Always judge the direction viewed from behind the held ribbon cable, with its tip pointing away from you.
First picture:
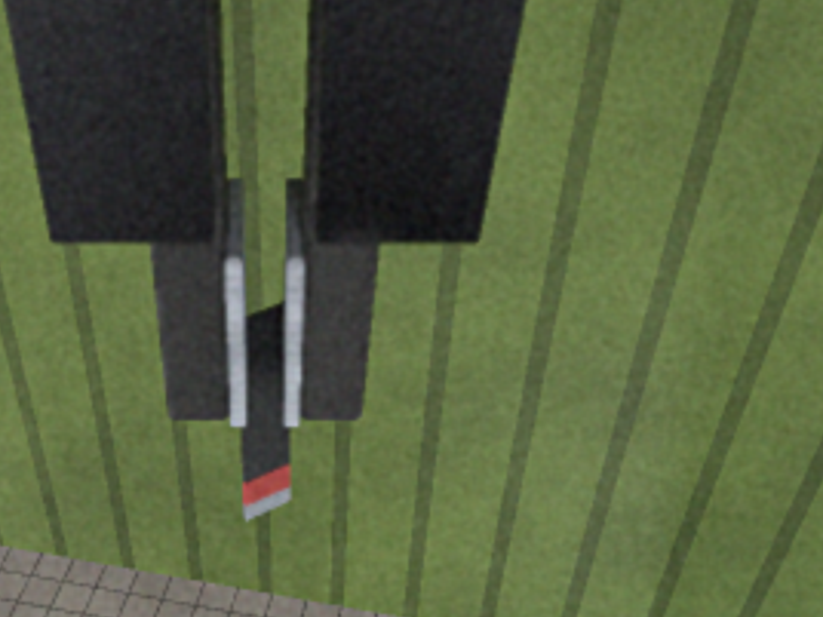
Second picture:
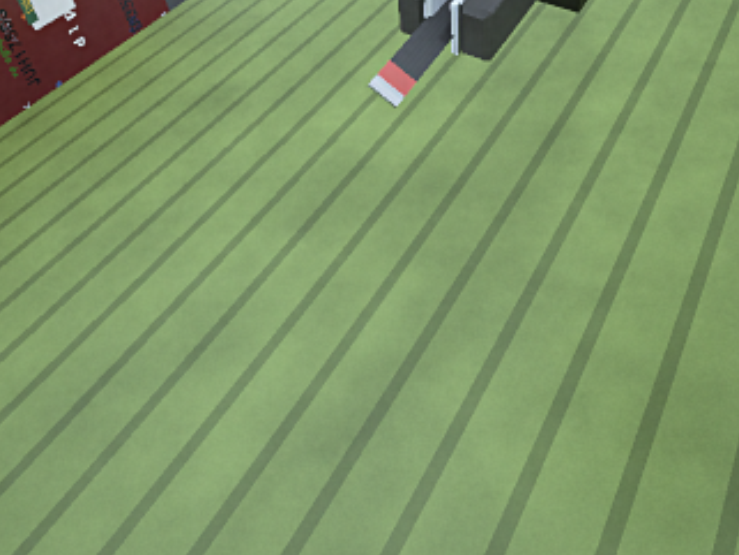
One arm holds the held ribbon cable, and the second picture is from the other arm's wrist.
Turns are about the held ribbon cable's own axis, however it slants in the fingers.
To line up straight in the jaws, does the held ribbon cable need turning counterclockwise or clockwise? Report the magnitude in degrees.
29.3 degrees clockwise
